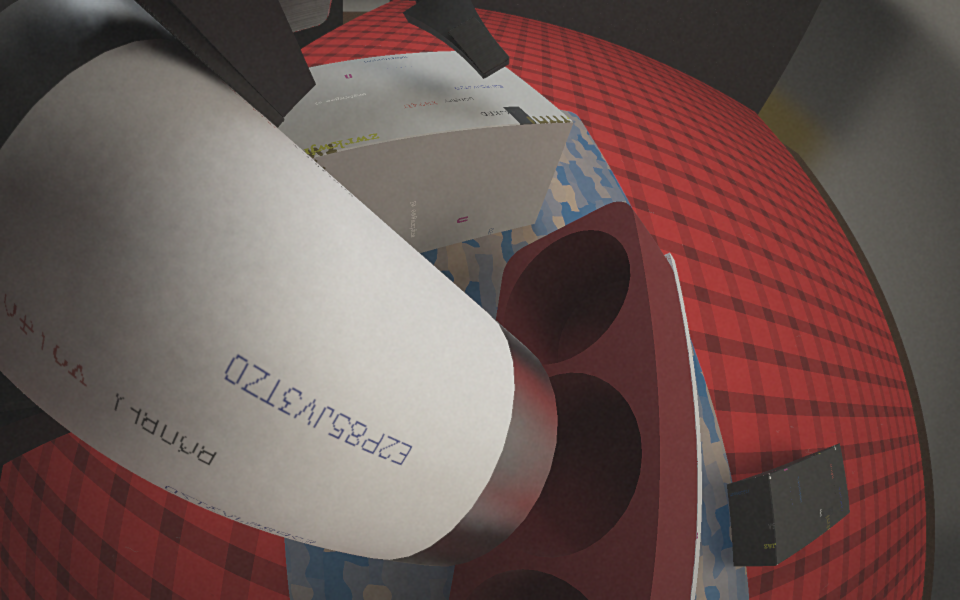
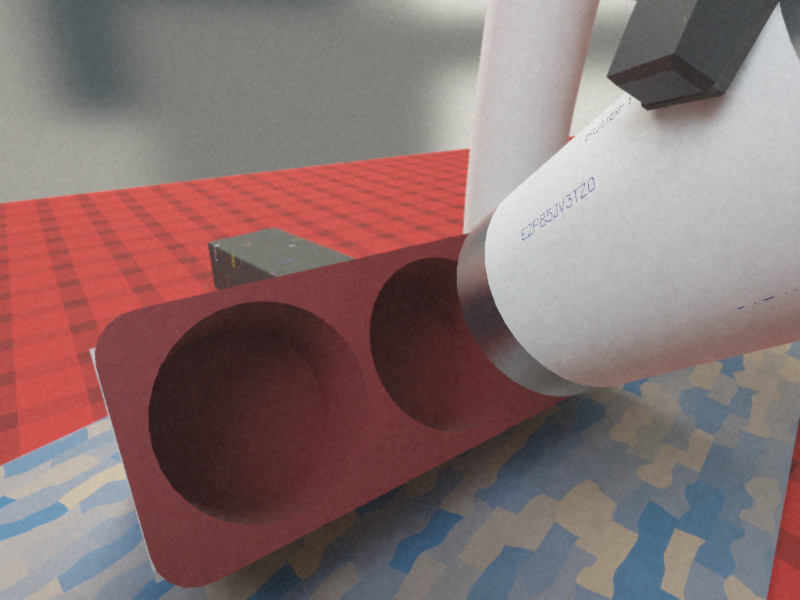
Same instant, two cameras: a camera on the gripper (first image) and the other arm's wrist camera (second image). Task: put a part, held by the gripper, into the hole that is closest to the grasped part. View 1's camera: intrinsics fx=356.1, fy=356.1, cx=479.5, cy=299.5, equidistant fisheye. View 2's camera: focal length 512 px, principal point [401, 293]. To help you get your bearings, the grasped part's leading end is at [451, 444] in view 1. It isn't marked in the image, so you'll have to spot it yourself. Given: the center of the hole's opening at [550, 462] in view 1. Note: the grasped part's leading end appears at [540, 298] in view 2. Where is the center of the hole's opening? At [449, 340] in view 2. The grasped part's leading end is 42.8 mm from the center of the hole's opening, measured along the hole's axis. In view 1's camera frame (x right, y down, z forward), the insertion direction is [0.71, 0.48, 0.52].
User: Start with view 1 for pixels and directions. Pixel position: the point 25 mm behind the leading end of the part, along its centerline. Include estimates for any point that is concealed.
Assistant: [361, 401]
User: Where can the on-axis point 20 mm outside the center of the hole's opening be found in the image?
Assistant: [509, 449]
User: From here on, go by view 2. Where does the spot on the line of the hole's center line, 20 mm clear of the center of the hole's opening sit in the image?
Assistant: [484, 329]
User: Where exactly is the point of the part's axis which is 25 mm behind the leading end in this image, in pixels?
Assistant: [604, 265]
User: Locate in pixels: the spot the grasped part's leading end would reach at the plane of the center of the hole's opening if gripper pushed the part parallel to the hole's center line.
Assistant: [455, 328]
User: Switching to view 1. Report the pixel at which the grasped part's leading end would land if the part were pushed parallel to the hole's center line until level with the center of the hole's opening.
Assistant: [557, 475]
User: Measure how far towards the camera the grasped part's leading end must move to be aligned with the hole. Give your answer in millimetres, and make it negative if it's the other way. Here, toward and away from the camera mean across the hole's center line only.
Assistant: -4.2
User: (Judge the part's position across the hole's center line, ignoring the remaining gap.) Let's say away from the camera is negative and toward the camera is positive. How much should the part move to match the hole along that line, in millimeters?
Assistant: -4.2 mm
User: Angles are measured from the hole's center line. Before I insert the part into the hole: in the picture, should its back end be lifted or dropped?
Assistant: Dropped
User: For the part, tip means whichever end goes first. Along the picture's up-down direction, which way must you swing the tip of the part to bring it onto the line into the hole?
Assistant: Upward
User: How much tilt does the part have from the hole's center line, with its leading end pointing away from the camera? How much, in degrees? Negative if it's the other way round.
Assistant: +5.0
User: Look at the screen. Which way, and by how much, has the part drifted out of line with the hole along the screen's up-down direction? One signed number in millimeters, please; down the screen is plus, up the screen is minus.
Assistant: +3.4 mm
